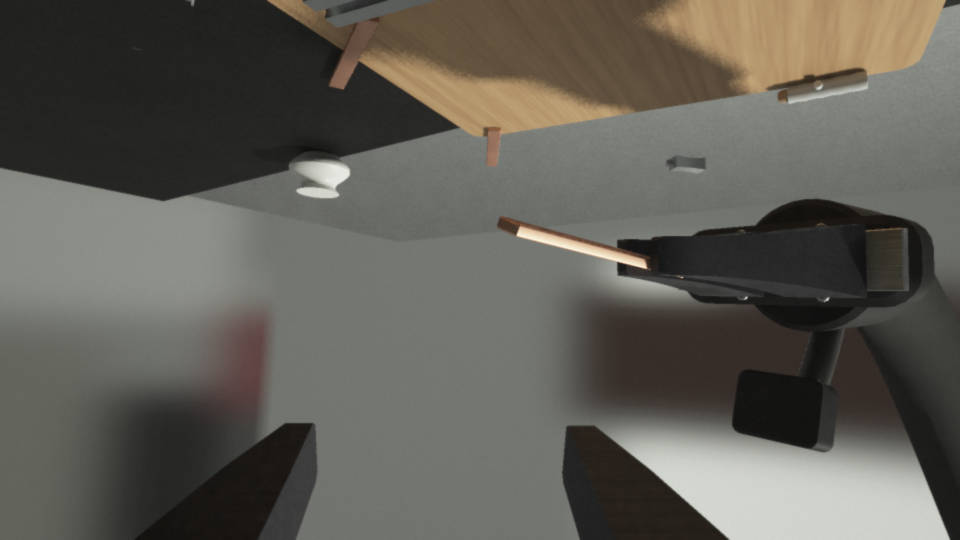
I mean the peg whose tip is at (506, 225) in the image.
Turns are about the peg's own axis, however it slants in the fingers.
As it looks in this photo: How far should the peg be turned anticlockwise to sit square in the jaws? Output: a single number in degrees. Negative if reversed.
21
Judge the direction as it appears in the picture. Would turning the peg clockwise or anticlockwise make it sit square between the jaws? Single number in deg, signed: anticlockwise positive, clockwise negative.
21
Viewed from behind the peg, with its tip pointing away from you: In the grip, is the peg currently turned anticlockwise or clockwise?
Anticlockwise
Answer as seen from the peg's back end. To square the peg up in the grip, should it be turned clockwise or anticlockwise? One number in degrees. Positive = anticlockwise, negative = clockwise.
-21
